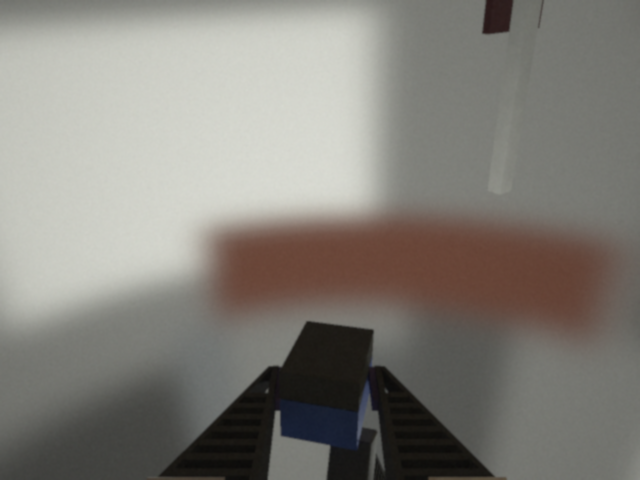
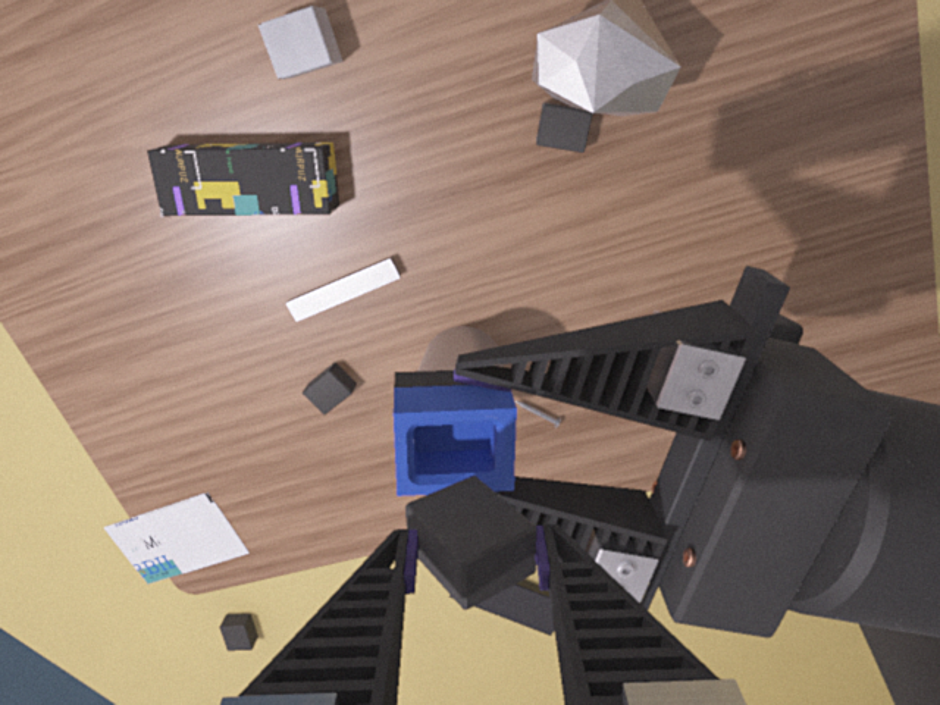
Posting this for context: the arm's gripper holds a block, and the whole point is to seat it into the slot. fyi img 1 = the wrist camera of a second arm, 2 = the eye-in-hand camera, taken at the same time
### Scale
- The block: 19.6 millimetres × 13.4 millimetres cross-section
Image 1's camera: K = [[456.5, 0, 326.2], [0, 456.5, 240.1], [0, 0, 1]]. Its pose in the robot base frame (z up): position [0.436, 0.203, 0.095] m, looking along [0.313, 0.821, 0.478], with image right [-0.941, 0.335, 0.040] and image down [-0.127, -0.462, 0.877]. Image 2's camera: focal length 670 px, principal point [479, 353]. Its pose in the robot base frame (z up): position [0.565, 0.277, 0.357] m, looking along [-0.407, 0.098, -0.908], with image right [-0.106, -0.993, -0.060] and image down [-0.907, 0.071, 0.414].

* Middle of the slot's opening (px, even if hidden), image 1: [328, 410]
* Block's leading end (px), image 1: [355, 432]
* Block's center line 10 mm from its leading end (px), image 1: [352, 463]
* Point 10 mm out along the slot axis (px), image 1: [328, 434]
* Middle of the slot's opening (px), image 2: [455, 453]
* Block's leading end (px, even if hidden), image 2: [441, 510]
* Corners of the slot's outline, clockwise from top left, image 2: [413, 429], [497, 426], [496, 475], [415, 479]
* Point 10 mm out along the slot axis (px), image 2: [458, 476]
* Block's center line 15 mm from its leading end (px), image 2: [477, 545]
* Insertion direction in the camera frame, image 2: [-0.10, -0.40, 0.91]
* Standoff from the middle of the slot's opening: 11.1 mm
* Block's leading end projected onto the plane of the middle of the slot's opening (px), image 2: [439, 483]
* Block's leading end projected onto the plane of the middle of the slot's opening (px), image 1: [356, 406]
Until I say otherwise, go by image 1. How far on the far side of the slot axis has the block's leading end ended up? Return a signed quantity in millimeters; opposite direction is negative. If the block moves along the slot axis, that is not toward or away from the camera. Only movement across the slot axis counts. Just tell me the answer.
2.7
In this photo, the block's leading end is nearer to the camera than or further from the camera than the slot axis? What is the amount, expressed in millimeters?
2.7 mm further
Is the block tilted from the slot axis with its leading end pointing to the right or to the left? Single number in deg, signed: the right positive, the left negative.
5
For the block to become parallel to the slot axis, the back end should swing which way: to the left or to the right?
Right
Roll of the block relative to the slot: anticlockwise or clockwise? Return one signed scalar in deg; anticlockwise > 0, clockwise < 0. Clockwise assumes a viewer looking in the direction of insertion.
2
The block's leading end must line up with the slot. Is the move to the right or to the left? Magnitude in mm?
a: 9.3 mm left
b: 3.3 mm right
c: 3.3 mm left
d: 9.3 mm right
a
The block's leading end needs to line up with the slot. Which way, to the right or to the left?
Left
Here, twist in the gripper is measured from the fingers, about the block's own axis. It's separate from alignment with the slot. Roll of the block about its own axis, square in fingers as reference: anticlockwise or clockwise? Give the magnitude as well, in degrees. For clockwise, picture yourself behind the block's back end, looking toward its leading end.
0°
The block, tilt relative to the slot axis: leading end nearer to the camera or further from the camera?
Further
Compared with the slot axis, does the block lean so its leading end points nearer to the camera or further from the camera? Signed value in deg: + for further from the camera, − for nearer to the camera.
29
